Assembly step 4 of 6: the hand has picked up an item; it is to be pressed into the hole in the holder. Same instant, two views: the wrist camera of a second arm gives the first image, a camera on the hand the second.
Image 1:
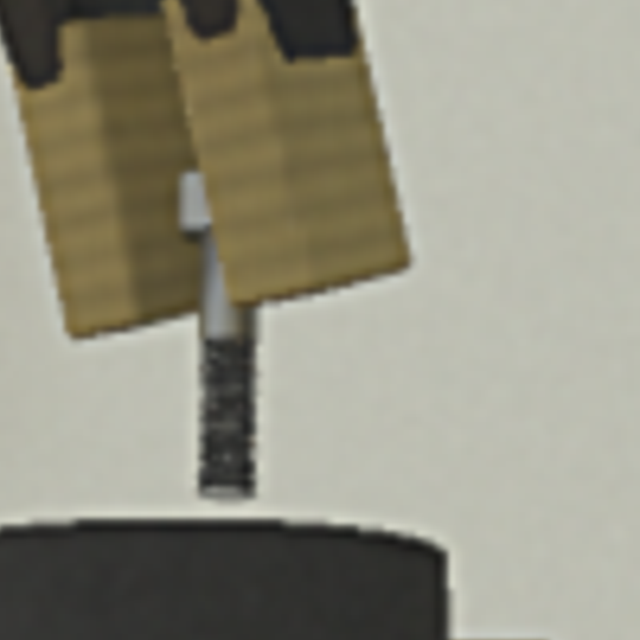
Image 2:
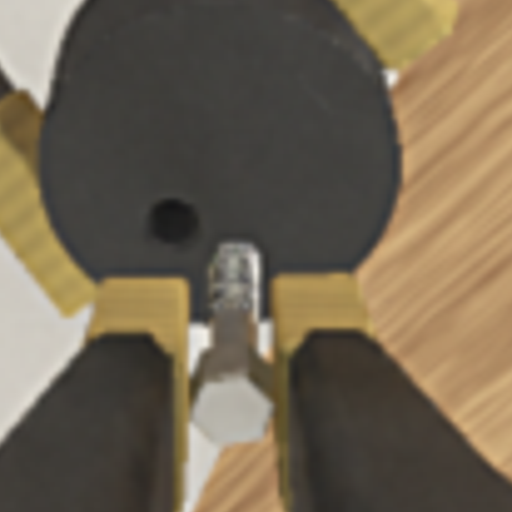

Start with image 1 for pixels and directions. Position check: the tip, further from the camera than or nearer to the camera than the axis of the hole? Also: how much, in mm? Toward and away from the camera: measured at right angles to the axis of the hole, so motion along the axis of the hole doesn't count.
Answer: further, 4 mm
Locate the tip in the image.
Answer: [227, 497]
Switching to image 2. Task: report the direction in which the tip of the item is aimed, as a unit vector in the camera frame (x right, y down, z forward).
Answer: [0.02, -0.35, 0.94]
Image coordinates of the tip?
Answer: [235, 260]
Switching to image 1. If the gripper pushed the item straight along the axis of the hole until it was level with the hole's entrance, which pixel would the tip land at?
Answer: [227, 567]
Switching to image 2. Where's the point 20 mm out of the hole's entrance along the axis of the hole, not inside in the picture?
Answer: [166, 359]
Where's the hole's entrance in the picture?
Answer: [172, 224]
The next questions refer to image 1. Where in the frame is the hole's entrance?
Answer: [287, 558]
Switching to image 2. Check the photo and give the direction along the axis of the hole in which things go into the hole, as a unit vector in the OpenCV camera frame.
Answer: [-0.01, -0.35, 0.94]
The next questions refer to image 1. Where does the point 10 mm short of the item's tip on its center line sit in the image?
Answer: [229, 340]
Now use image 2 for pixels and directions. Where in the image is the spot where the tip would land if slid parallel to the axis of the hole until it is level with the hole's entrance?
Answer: [234, 234]
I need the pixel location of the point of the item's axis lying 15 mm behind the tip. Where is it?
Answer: [232, 364]
